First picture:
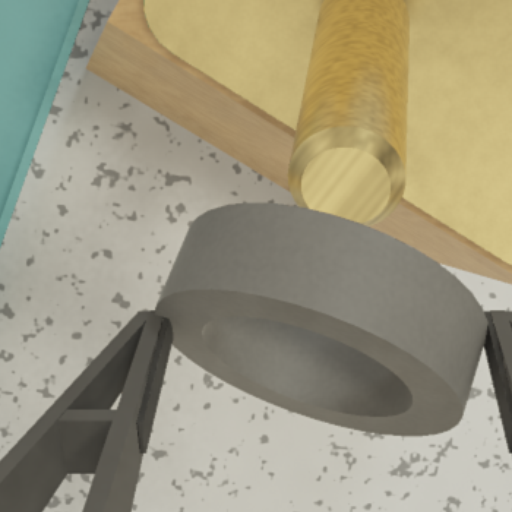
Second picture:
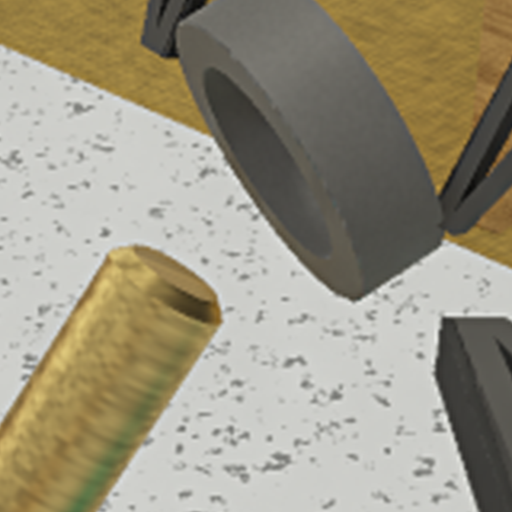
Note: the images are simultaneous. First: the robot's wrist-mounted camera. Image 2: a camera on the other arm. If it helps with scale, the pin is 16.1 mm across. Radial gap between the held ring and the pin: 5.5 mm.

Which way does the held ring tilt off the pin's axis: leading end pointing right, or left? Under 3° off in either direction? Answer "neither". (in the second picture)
left
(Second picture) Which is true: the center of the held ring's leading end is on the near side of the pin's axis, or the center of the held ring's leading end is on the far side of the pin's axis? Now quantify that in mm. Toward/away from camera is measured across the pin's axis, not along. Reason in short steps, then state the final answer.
The second picture: leading end at (266, 163), pin at (175, 272)
The first picture: leading end at (335, 288), pin at (345, 187)
Let g be the gap along the axis, d the offset away from the second picture's camera, and s the offset to the right in the second picture
s ≈ 2.0 mm
In the second picture it looks 16.7 mm out along the axis: 0.97 g + 0.23 d = 16.7
In the first picture it looks 12.6 mm out along the axis: 0.51 g + 0.78 d + 0.36 s = 12.6
Solving: g = 16.1 mm, d = 4.7 mm
Answer: 4.7 mm to the far side
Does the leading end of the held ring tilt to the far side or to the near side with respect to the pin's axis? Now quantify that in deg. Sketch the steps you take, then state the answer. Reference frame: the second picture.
If it were straight, the held ring would be seen about 80° from end-on
It's seen about 102° from end-on
Its back end leans 102 - 80 = 22° to the far side, so its leading end points to the near side
Answer: 22° to the near side
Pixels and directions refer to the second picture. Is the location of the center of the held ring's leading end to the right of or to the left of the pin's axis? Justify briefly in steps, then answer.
Leading end at (266, 163), pin at (175, 272)
Gap along the axis ≈ 16.0 mm
Pushed straight on, it lands at (194, 274)
Its miss has a component of 16.9 px right
Scale that way ≈ 8.33 px/mm
Offset = 16.9 / 8.33 = 2.0 mm
Answer: right
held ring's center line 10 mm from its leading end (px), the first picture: (310, 359)
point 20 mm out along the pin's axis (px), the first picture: (336, 273)
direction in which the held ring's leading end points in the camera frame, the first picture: [0.32, -0.88, 0.35]
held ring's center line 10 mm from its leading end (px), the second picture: (336, 118)
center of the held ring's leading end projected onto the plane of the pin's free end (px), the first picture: (343, 219)
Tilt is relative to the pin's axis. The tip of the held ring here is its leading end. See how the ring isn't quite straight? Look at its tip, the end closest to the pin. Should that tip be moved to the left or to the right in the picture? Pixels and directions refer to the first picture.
Left
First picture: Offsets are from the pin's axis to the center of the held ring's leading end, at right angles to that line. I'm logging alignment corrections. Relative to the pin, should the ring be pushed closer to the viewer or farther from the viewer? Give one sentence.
It should be pushed closer to the viewer.
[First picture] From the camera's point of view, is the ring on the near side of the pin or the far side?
The far side.
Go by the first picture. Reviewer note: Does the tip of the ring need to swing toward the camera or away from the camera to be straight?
The tip needs to swing 30° away from the camera.
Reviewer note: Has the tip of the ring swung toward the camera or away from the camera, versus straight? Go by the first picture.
The tip has swung 30° toward the camera.
